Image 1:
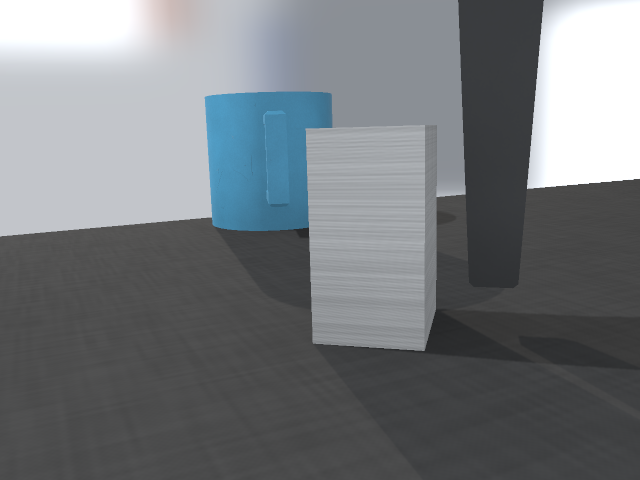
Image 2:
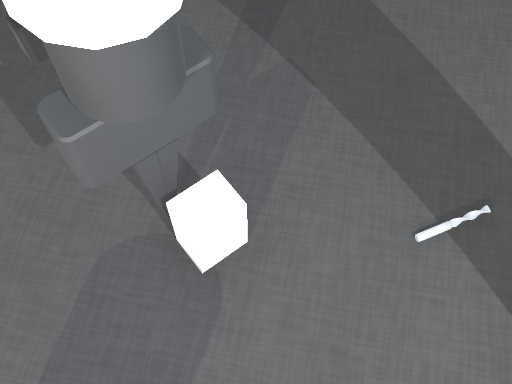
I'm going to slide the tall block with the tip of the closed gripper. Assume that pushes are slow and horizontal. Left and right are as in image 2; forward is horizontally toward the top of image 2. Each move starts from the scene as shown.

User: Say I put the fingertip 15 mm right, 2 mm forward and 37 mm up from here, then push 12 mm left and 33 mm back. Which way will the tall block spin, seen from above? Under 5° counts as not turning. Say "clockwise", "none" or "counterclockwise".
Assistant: counterclockwise

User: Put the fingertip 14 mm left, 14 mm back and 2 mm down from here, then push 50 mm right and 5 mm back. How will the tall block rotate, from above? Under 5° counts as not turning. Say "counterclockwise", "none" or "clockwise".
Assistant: counterclockwise
